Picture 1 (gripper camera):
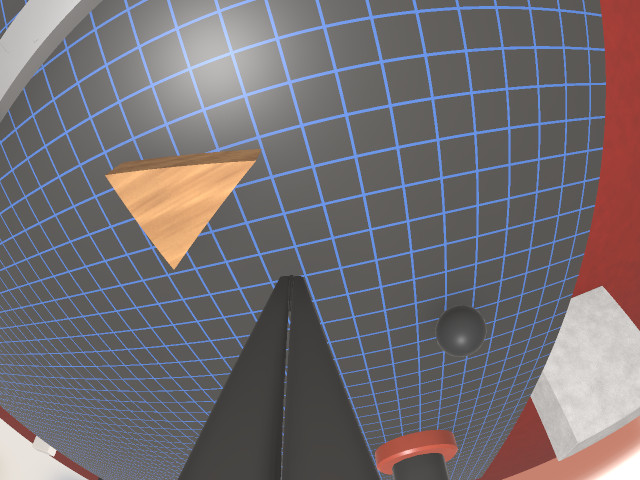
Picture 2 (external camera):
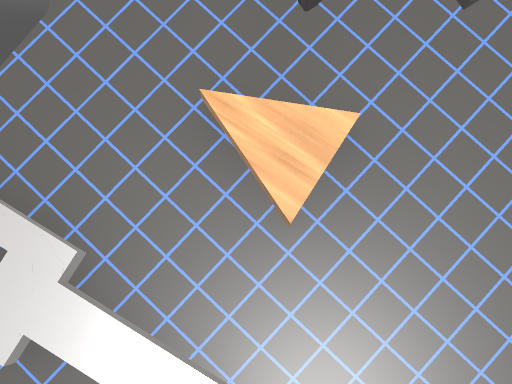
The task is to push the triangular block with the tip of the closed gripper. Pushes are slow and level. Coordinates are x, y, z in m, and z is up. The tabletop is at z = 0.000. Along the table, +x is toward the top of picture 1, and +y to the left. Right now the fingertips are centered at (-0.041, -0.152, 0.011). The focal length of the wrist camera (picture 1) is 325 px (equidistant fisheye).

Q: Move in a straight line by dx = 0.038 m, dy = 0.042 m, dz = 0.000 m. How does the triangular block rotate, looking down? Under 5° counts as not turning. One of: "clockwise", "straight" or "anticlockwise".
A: straight

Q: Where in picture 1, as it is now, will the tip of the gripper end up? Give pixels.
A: (188, 209)

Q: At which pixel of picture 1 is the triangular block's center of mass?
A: (178, 197)

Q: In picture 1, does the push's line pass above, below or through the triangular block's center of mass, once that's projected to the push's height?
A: Through it
